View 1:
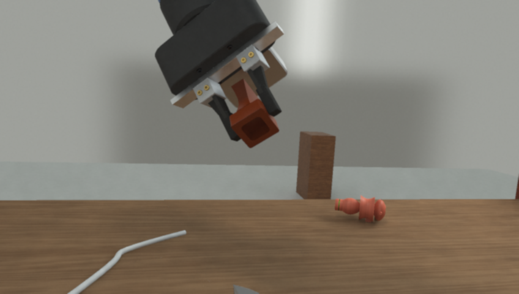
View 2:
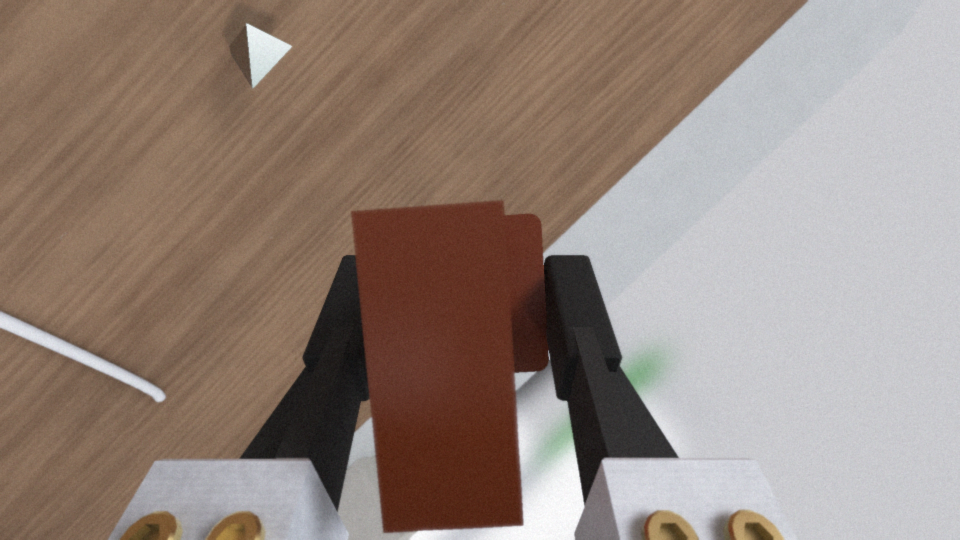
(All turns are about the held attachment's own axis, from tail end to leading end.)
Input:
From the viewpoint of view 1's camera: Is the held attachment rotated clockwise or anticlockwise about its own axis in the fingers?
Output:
Clockwise
